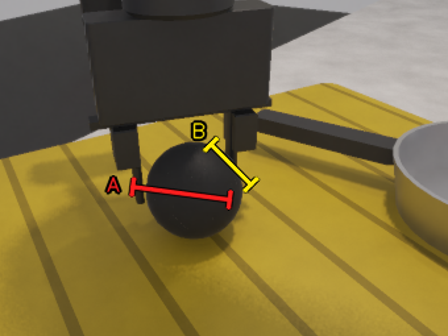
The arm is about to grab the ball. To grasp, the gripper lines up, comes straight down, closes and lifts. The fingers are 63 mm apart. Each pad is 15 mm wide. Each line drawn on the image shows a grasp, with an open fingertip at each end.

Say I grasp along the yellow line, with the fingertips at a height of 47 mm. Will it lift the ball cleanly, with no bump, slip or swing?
No.
